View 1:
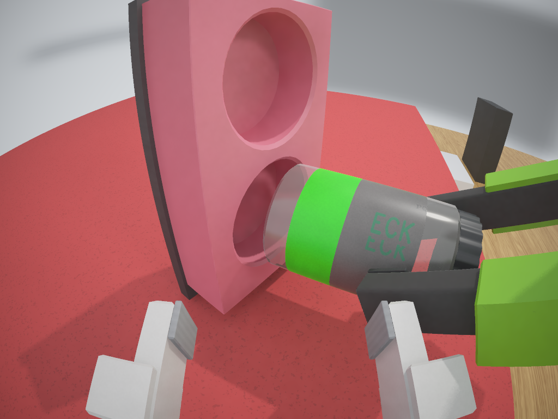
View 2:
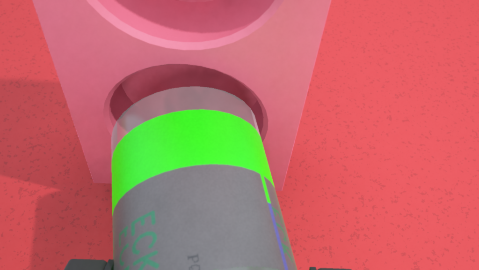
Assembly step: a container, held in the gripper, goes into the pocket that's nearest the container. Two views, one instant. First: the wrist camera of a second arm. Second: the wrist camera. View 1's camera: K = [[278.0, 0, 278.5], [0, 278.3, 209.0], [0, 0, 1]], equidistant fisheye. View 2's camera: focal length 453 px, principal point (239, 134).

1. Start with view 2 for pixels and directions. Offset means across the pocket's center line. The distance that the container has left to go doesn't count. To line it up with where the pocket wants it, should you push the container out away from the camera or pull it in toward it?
Push out
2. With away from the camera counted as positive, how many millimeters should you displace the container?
4 mm
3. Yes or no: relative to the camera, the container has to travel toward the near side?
No
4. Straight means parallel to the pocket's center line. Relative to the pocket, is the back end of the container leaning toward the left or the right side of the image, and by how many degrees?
Toward the right side, 11 degrees
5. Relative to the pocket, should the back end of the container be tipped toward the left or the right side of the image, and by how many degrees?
Toward the left side, 11 degrees
